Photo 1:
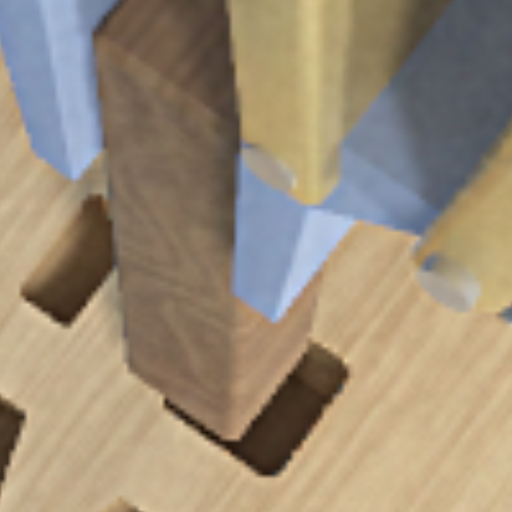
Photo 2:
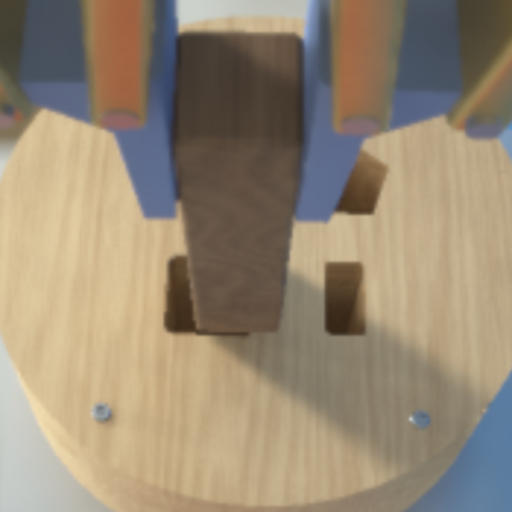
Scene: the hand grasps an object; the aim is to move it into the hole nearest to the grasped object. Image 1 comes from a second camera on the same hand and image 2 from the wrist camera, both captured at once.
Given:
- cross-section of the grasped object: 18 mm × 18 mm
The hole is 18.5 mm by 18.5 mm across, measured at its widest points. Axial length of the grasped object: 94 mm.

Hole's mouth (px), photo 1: [255, 384]
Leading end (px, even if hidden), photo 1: [218, 355]
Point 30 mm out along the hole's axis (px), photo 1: [239, 339]
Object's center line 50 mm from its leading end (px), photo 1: [225, 213]
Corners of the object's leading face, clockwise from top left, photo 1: [205, 274], [302, 343], [230, 437], [132, 366]
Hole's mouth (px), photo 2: [210, 294]
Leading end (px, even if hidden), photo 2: [238, 292]
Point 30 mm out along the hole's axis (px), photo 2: [209, 225]
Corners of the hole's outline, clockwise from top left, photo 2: [169, 255], [254, 257], [252, 335], [165, 333]
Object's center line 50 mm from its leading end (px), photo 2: [238, 204]
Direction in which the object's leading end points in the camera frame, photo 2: [-0.01, 0.27, 0.96]
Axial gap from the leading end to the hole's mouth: 1.4 mm
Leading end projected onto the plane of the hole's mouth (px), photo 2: [238, 295]
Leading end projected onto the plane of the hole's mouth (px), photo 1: [218, 357]
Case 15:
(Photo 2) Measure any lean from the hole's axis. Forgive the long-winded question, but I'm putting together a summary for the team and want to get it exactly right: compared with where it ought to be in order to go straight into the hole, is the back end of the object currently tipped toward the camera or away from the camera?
Toward
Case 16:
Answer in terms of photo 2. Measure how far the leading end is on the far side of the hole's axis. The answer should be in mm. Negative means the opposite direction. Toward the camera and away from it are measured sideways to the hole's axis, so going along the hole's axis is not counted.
-0.2
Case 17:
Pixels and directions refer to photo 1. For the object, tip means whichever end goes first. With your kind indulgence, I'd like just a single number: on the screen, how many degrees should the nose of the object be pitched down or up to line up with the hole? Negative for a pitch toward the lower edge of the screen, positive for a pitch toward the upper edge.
+6°
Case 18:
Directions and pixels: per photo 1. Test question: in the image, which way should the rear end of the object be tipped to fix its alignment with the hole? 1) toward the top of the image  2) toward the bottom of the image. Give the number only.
2
